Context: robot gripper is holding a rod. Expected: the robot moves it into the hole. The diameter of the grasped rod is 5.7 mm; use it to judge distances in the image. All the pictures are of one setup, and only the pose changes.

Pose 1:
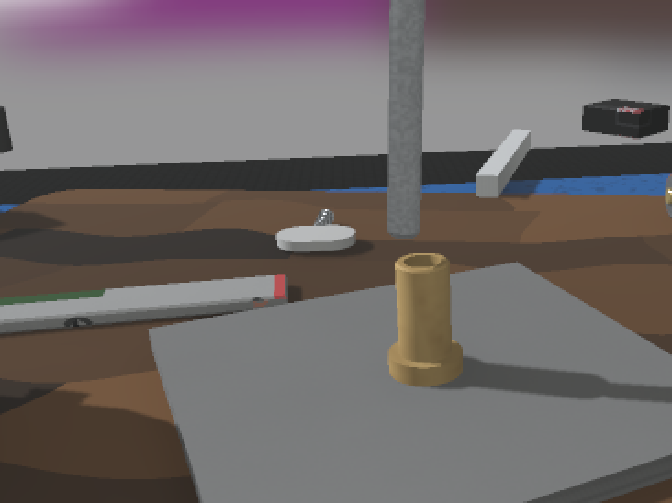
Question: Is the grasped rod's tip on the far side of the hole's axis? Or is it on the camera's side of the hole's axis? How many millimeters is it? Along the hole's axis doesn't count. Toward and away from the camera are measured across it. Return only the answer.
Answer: Far side, 0.3 mm
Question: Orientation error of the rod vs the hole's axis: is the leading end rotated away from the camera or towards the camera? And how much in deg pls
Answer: Towards, 6°

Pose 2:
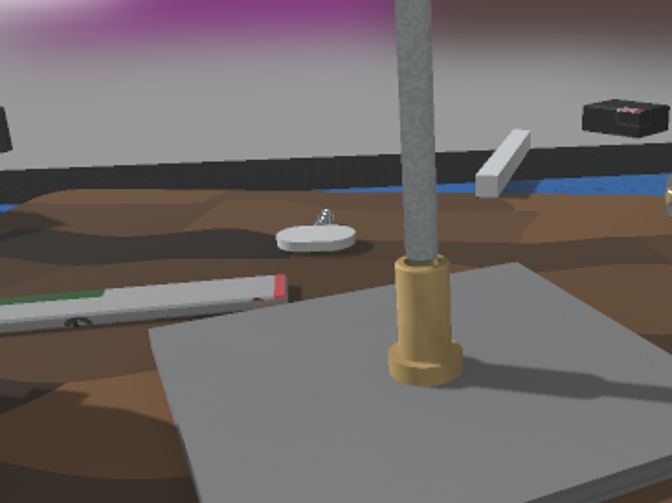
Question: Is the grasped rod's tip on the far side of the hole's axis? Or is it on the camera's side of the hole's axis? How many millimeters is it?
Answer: 0.0 mm
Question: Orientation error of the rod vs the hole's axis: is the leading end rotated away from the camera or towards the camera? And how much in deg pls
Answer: 0°

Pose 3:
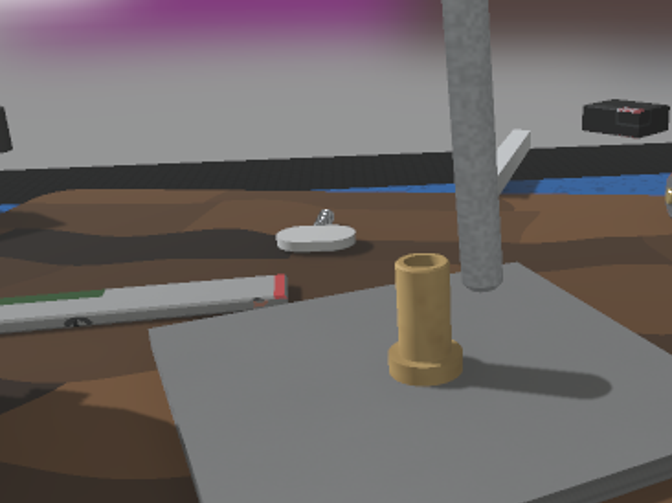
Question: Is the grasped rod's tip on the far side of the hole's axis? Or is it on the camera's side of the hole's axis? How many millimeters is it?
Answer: Camera's side, 31.8 mm
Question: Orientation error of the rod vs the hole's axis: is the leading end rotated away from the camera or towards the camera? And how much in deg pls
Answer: Towards, 2°

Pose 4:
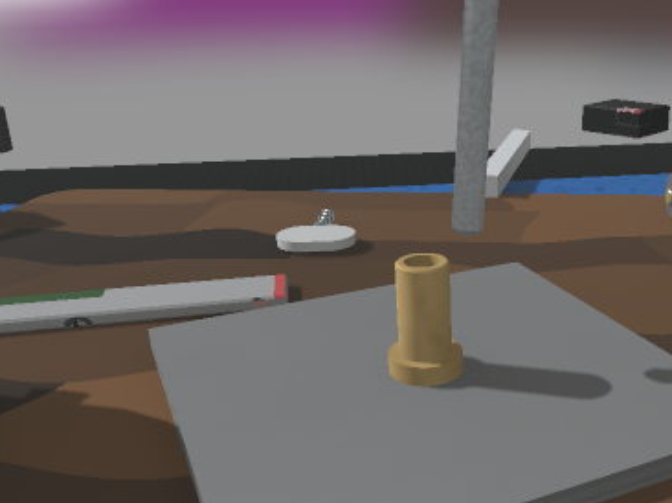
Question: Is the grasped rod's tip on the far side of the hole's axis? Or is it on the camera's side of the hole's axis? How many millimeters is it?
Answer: Far side, 4.6 mm
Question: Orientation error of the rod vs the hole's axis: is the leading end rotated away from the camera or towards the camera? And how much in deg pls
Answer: Towards, 6°

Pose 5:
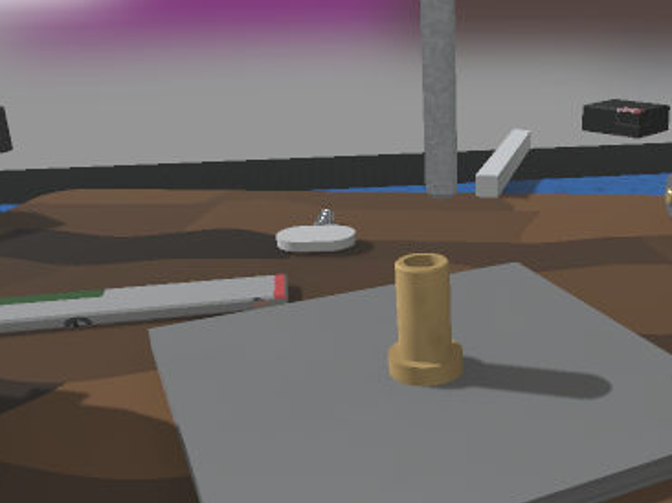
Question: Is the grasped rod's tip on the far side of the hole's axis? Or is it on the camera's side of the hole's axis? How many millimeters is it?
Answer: Far side, 5.7 mm
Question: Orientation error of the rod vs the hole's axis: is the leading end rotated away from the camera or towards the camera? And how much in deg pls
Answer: 0°
